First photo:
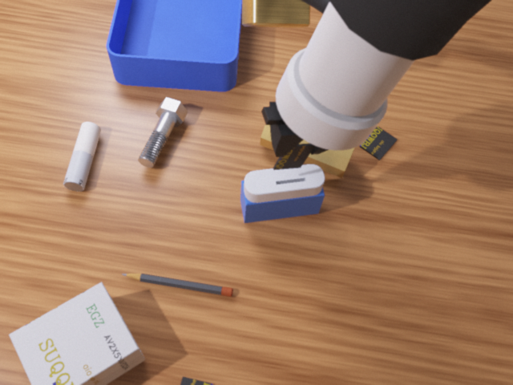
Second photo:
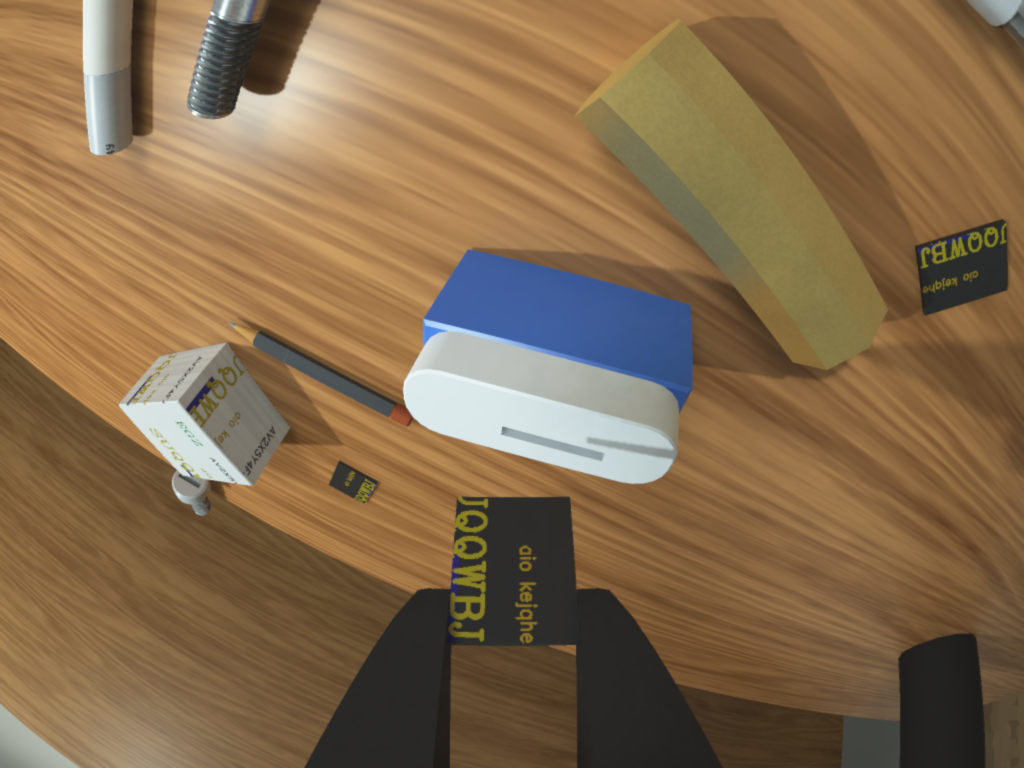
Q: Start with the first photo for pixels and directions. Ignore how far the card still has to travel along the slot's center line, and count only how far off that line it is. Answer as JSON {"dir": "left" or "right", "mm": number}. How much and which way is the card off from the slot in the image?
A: {"dir": "left", "mm": 5.4}
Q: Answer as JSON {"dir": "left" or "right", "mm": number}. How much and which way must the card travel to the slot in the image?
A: {"dir": "right", "mm": 5.4}
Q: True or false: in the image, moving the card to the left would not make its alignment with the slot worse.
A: False
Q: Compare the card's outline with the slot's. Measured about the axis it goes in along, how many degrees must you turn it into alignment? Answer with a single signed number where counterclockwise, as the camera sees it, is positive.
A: -6.3 degrees
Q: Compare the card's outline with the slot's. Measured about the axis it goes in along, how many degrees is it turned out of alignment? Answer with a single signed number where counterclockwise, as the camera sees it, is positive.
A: +6.3 degrees
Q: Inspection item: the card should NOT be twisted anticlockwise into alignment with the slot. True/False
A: True
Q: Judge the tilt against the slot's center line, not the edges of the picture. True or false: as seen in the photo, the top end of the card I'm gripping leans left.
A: False
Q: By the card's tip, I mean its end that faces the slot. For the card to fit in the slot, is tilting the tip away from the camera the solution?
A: Yes
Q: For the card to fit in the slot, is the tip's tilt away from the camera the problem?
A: No
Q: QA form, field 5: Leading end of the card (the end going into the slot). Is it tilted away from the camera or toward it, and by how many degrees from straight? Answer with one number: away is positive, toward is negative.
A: -6.5°
